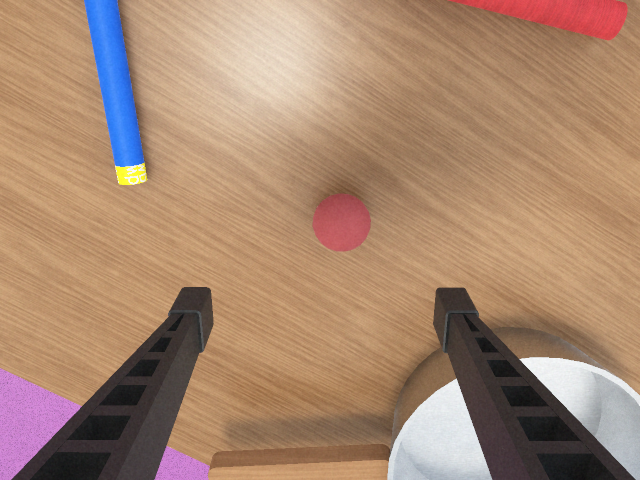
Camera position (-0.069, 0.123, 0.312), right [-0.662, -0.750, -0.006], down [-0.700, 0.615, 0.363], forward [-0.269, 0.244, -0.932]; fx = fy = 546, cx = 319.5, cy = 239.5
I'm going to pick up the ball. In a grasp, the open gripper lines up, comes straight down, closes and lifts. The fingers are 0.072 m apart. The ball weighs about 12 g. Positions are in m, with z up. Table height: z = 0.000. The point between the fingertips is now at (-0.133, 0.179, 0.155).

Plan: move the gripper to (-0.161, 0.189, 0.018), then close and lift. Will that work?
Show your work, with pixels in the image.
Open fingertips: (279, 236) and (404, 236)
Their height above the table: 0.018 m
Way in: clear.
The fingers overlap it by 0.015 m from their tips.
Width at the pads: 0.032 m
Once gripped, the pads press on it about 15° from head-on.
Weight: about 12 g
Center of mass: (341, 222), 0.008 m horizontally from the middle of where it's gripped
The pads can hold that.
Answer: Yes.

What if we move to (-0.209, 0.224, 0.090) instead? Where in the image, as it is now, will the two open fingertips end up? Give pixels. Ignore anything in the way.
(283, 400) and (429, 400)

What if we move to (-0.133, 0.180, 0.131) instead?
(223, 277) and (419, 277)

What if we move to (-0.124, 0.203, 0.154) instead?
(143, 329) and (359, 329)

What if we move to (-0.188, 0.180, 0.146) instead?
(321, 395) and (516, 396)
